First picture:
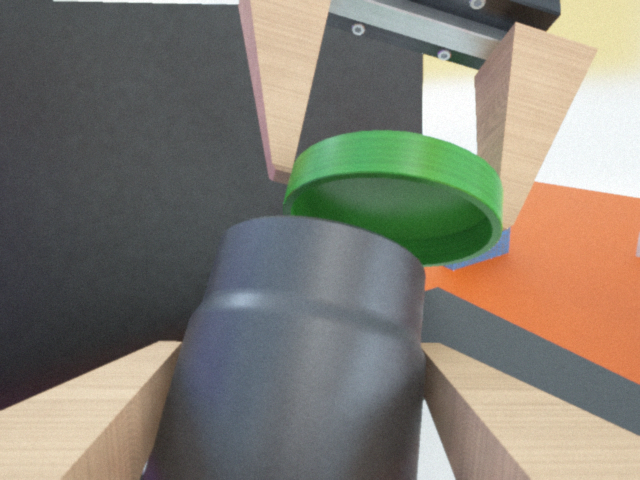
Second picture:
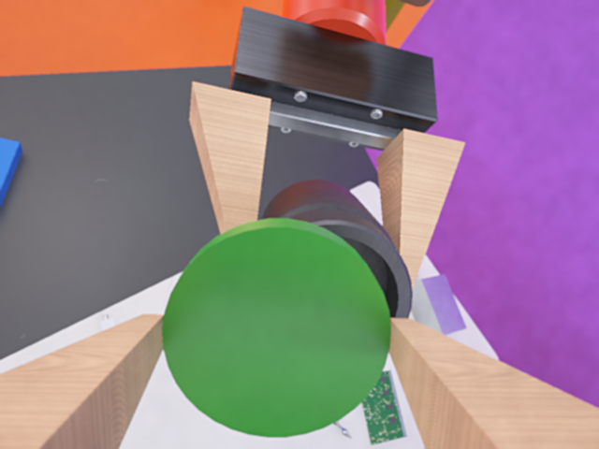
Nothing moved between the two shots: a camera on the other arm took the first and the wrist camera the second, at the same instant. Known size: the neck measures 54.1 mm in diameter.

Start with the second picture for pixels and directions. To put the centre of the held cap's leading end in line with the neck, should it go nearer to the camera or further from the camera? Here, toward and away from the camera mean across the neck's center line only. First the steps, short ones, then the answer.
The second picture: leading end at [278, 319], neck at [330, 302]
The first picture: leading end at [387, 229], neck at [322, 262]
Let g be the gap along the axis, d the offset away from the second picture's camera, and s the offset to the right in the second picture
s ≈ -16.4 mm
In the second picture it looks 1.7 mm out along the axis: 0.42 g + 0.9 d + 0.13 s = 1.7
In the first picture it looks 12.5 mm out along the axis: 0.93 g - 0.34 d + 0.1 s = 12.5
Solving: g = 14.3 mm, d = -2.4 mm
Final answer: further
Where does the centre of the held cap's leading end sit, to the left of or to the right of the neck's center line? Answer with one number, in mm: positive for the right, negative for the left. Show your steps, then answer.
Leading end at [278, 319], neck at [330, 302]
Gap along the axis ≈ 14.2 mm
Pushed straight on, it lands at [279, 299]
Its miss has a component of 50.8 px to the left
Scale that way ≈ 3.1 px/mm
Offset = 50.8 / 3.1 = 16.4 mm
Final answer: -16.4
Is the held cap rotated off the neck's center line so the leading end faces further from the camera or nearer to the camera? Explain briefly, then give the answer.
If it were straight, the held cap would be seen about 27° from end-on
It's seen about 25° from end-on
Its back end leans 27 - 25 = 2° nearer to the camera, so its leading end points further from the camera
Final answer: further
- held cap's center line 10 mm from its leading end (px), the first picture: [391, 198]
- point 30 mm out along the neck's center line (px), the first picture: [339, 168]
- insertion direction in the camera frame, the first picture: [-0.17, 0.90, -0.40]
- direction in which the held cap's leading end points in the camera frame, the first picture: [-0.17, 0.91, -0.37]
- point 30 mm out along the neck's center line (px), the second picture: [342, 351]
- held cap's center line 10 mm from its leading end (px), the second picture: [277, 336]
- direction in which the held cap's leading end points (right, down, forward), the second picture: [-0.03, -0.22, 0.98]
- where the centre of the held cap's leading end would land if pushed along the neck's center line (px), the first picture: [381, 276]
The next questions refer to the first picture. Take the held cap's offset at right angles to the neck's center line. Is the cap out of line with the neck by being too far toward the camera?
No
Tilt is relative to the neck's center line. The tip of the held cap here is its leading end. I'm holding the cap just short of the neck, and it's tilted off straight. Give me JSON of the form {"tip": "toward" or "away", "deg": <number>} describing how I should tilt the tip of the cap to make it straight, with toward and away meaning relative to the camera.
{"tip": "toward", "deg": 2}
